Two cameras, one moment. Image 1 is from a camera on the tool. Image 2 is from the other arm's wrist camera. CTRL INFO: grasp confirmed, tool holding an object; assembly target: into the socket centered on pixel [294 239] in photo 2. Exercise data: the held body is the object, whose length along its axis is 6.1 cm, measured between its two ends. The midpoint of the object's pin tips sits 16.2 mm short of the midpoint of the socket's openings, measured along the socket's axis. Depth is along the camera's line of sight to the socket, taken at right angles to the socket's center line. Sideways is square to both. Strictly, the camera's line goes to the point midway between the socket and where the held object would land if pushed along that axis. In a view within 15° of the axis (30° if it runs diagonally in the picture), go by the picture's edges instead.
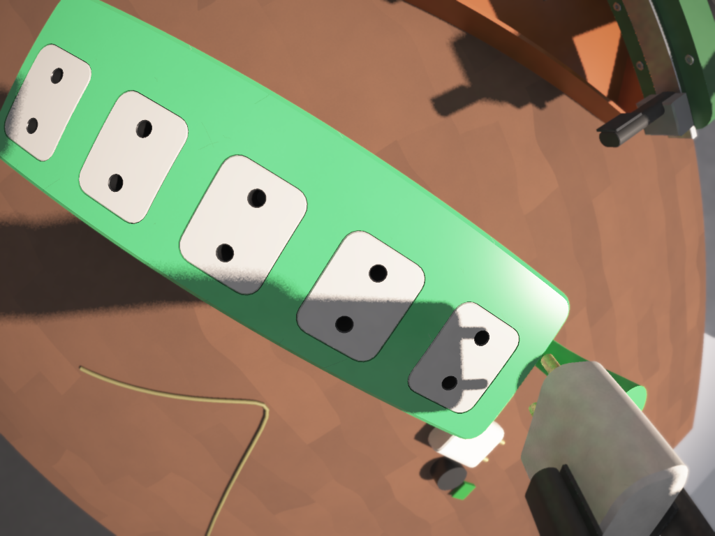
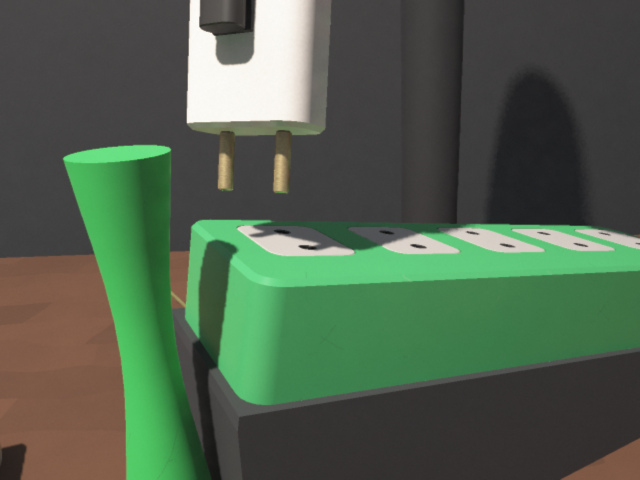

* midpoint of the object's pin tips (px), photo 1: [540, 383]
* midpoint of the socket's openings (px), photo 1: [465, 361]
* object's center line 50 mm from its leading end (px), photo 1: [610, 498]
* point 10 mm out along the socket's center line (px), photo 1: [476, 373]
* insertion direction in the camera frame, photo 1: [-0.10, -0.20, 0.98]
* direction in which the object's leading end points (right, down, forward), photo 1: [0.00, -0.33, 0.94]
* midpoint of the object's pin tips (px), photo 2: [252, 191]
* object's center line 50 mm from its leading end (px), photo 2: [259, 8]
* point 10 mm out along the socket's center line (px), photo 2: [297, 208]
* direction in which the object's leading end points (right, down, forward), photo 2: [-0.05, 1.00, 0.08]
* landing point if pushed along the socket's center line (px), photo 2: [247, 247]
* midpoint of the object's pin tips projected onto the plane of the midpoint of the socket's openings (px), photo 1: [518, 363]
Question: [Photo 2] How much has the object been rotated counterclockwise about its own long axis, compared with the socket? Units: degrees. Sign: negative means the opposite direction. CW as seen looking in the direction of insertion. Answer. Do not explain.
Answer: 33
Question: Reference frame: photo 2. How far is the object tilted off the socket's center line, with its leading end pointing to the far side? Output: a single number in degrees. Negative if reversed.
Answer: -9
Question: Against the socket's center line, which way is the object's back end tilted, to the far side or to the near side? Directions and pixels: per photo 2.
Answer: far side
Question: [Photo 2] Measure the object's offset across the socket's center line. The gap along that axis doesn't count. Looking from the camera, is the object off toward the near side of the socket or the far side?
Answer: Near side
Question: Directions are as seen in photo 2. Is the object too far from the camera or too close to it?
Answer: Too close to the camera, by 15.9 mm.
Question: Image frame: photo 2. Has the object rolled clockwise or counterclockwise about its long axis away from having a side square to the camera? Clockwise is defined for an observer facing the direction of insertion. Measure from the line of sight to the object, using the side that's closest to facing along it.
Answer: clockwise
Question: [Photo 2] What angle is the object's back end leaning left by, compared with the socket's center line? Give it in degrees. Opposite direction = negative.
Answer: 4
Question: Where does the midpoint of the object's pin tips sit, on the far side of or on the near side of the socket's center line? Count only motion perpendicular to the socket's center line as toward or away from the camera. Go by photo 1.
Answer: far side
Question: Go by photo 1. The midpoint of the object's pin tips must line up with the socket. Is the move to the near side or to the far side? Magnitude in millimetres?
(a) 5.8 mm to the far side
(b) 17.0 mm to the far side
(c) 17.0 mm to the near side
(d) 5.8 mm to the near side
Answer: c
